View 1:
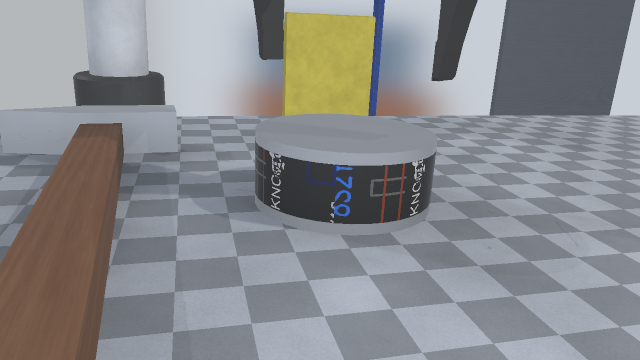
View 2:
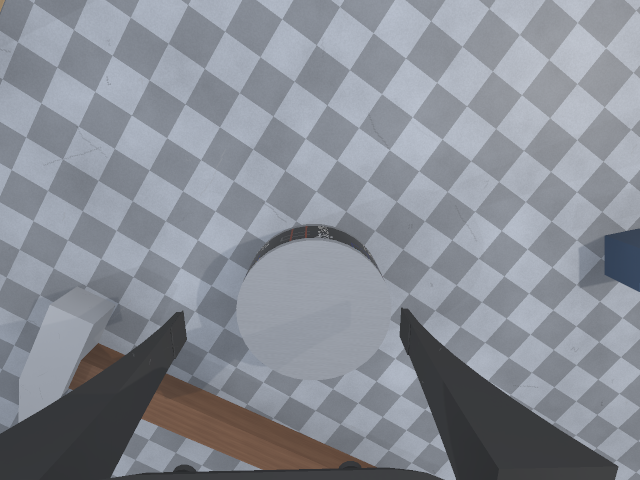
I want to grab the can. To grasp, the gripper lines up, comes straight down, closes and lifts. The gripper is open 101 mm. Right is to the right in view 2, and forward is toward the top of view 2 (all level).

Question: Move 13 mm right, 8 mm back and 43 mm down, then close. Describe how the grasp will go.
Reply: It's held firmly, and lifts cleanly.

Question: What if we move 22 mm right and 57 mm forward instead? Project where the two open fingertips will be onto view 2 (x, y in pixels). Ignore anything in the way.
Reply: [224, 205] and [459, 203]

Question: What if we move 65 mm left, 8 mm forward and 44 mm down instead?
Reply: [94, 275] and [271, 272]

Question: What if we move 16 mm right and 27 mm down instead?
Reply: [232, 299] and [418, 296]

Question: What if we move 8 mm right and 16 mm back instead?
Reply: [206, 354] and [415, 350]

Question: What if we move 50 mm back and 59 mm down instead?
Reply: [222, 347] and [375, 345]

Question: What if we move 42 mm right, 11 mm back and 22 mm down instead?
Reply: [280, 322] and [468, 319]
